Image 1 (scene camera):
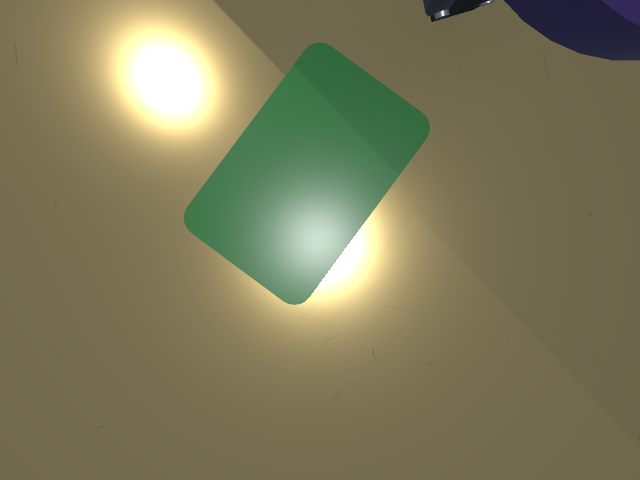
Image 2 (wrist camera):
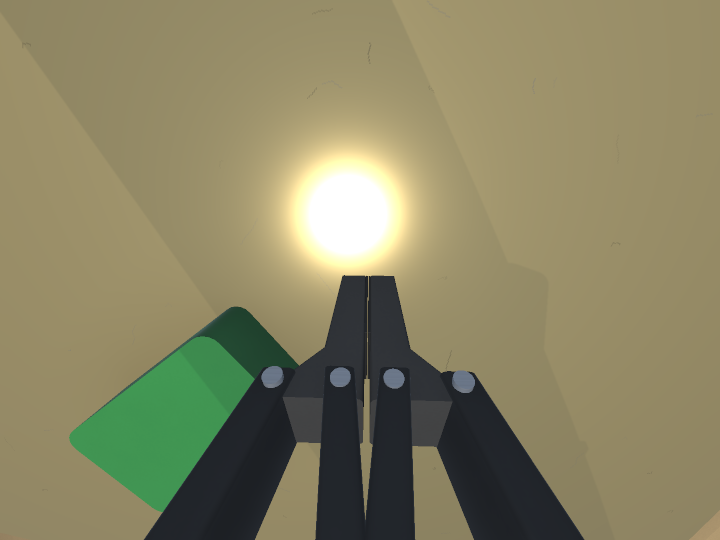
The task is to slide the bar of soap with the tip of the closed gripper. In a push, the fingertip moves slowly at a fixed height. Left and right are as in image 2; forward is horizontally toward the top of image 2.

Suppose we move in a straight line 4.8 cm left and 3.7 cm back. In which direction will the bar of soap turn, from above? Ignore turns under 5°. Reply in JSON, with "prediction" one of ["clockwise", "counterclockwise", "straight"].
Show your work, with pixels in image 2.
The push goes from [368, 298] to [253, 378].
In image 2, it goes mostly left.
The center of mass is at [200, 410]. Projected to the push's height, it's at [197, 415].
The push's line passes through the center of mass.
Pushing left, through the center of mass, slides it with almost no turn.
Answer: {"prediction": "straight"}

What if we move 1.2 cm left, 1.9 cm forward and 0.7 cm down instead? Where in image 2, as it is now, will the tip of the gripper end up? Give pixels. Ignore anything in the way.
[336, 244]

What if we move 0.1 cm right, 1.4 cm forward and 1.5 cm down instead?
[369, 253]

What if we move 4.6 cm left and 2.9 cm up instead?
[201, 337]

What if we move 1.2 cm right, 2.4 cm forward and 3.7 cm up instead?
[424, 265]

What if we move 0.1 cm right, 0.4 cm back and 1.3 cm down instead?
[371, 295]

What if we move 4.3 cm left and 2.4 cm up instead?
[221, 328]
